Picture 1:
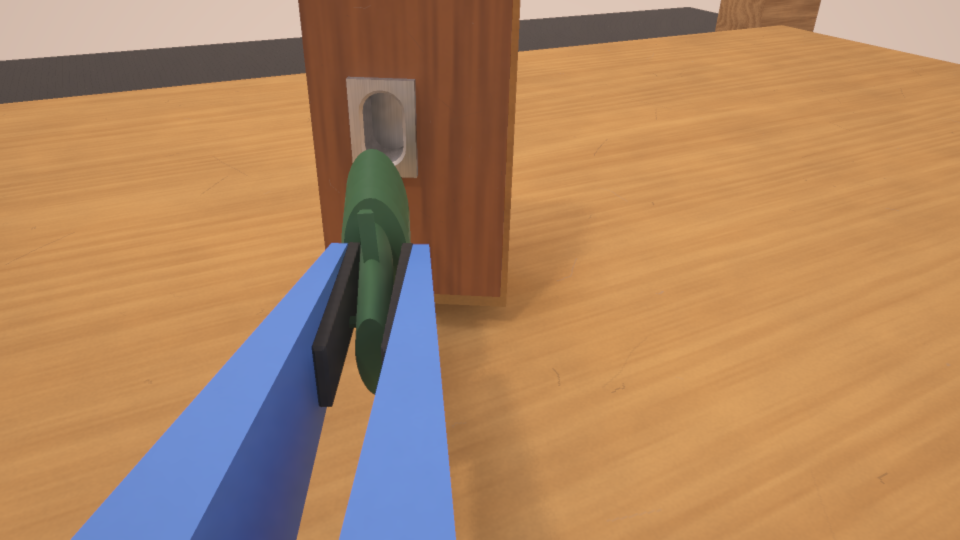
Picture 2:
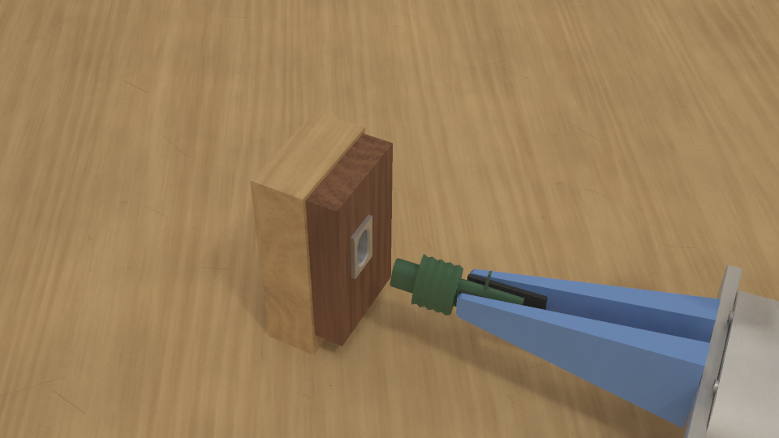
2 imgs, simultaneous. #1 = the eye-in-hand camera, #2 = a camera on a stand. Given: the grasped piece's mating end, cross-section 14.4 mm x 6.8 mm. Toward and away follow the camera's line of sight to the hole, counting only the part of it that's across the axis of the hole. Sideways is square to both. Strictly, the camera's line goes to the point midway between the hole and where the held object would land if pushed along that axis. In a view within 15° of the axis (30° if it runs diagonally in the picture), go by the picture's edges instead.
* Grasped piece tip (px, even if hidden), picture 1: [378, 188]
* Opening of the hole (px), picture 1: [382, 130]
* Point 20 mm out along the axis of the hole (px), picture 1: [364, 162]
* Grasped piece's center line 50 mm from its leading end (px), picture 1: [374, 350]
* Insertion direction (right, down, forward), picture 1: [0.06, -0.50, 0.86]
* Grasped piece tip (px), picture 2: [393, 271]
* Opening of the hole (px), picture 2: [363, 247]
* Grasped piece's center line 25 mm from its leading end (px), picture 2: [453, 291]
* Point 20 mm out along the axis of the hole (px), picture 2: [409, 264]
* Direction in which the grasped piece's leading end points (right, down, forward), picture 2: [-0.95, -0.30, 0.13]
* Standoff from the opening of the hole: 12.7 mm
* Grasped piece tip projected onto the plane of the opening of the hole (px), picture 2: [365, 261]
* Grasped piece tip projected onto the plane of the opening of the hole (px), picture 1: [389, 166]

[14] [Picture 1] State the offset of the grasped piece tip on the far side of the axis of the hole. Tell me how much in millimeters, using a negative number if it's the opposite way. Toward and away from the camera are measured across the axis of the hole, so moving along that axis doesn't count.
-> 7.0

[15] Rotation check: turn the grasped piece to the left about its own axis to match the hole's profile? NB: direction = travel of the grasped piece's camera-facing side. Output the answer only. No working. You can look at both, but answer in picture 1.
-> No

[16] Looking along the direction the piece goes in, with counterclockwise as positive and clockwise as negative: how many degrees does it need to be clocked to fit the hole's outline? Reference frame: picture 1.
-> -2°

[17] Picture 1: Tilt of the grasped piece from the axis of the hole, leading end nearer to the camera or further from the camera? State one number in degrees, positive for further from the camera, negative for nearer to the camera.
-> -1

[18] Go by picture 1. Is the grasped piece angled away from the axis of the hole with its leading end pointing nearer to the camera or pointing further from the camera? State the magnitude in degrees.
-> Nearer, 1 deg

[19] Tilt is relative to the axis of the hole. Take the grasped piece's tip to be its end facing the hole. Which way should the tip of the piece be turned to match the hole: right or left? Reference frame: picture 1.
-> Right

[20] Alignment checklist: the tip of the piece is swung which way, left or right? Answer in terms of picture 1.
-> left

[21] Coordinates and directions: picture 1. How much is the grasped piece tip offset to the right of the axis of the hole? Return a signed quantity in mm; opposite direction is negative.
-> 5.0

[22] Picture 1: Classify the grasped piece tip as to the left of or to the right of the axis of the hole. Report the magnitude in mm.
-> Right, 5.0 mm
